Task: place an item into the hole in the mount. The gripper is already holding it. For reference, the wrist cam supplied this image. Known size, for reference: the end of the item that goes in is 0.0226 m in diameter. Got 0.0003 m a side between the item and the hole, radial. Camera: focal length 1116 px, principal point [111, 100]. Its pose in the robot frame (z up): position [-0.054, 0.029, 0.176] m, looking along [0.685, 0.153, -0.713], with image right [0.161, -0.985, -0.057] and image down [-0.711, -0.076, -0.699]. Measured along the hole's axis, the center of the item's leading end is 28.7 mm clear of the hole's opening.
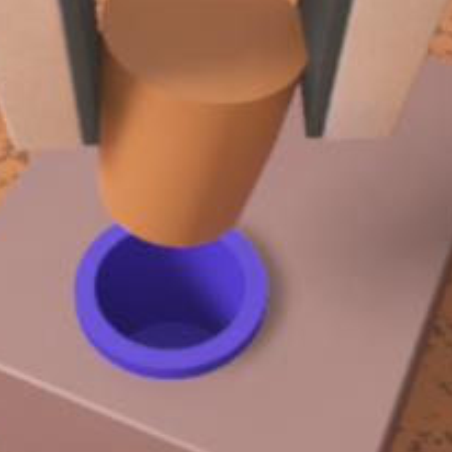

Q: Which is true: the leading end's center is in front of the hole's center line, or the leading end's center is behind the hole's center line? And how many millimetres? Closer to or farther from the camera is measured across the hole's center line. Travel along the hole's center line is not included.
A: in front, 4.8 mm
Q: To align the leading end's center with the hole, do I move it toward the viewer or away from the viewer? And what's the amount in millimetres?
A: away, 4.8 mm
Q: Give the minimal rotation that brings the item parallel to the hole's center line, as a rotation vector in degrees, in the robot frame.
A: [-9, -1, 0]
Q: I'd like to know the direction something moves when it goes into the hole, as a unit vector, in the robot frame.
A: [0.00, 0.00, -1.00]
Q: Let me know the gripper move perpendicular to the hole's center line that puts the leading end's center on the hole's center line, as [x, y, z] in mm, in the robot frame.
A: [4.7, 1.6, 0.0]
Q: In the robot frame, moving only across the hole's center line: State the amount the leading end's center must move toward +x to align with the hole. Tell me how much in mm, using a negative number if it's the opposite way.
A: 4.7
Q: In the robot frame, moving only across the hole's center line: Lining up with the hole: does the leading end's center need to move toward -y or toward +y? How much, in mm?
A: +y, 1.6 mm
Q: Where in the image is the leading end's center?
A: [172, 187]
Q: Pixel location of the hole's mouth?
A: [169, 284]
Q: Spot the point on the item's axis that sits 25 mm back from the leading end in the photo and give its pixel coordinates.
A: [201, 48]
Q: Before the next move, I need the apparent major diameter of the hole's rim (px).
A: 152 px
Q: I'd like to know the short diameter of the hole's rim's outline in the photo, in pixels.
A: 125 px
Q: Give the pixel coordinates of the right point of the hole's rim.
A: [245, 282]
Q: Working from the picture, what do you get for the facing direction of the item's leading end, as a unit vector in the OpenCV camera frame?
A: [-0.10, 0.70, 0.71]
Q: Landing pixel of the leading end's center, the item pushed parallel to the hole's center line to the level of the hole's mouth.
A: [176, 310]
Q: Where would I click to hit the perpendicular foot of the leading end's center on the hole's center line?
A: [165, 159]
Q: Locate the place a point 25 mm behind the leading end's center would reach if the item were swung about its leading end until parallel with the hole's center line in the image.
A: [168, 47]
